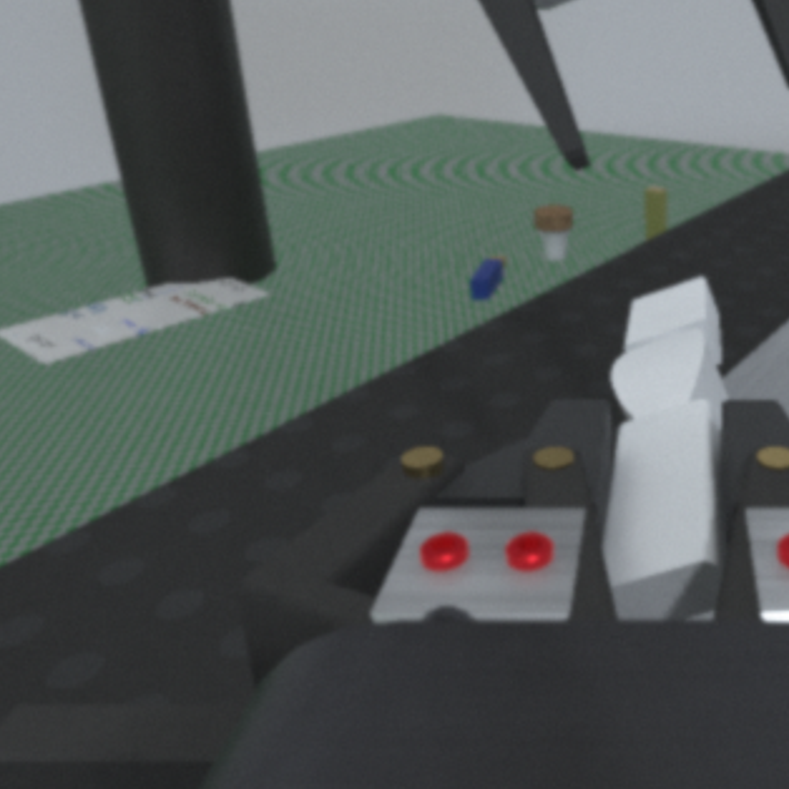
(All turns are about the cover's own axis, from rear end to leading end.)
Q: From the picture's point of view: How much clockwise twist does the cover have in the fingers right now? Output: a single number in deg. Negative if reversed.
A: -20.6
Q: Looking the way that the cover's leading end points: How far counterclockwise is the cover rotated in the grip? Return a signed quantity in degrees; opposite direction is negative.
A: 20.6
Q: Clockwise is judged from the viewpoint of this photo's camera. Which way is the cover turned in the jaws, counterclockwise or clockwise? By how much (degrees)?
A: Counterclockwise, 20.6°
